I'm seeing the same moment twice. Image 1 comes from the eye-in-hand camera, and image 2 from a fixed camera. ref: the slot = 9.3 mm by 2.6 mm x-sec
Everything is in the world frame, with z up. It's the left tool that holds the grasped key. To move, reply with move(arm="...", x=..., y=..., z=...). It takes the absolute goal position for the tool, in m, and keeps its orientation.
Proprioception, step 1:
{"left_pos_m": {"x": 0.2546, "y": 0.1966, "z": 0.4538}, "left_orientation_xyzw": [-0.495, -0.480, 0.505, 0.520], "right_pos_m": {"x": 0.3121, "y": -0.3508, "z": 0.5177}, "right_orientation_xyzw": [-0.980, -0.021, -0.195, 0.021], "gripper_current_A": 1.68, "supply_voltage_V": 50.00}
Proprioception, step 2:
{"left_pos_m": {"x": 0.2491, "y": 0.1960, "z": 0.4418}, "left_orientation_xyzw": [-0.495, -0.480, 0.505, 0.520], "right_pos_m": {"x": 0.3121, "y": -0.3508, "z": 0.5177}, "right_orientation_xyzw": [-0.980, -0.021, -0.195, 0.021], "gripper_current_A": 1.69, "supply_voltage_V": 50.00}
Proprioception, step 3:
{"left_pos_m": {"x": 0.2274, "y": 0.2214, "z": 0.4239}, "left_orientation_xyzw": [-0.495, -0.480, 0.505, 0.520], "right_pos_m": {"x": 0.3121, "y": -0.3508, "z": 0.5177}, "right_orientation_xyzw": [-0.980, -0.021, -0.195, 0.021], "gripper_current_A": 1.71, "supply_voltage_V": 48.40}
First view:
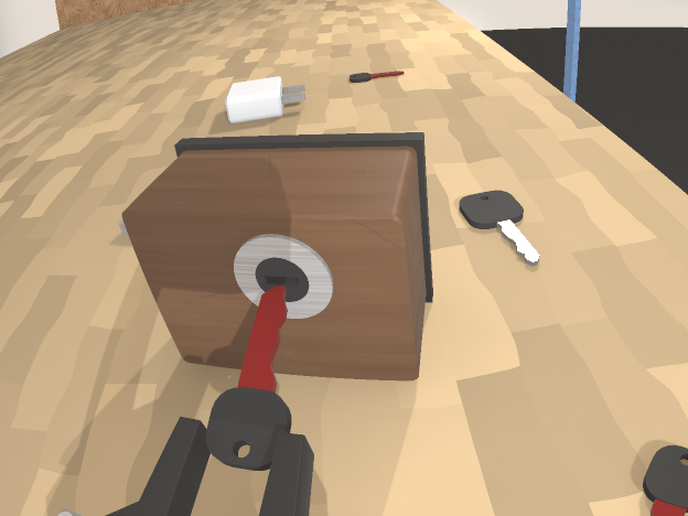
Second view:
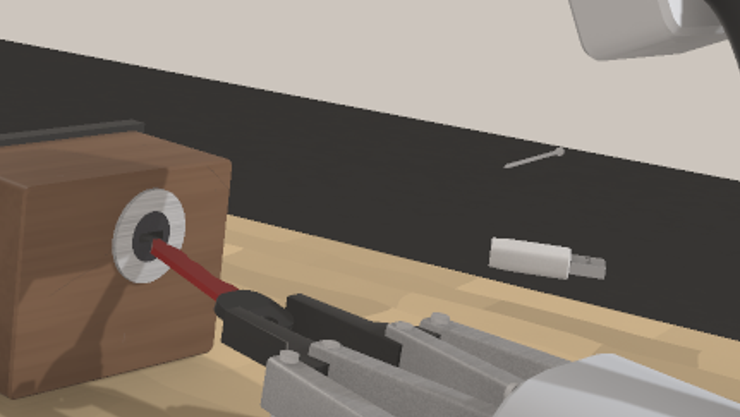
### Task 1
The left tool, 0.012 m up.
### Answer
move(arm="left", x=0.2274, y=0.2214, z=0.4359)

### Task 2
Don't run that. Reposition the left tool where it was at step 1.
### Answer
move(arm="left", x=0.2546, y=0.1966, z=0.4538)
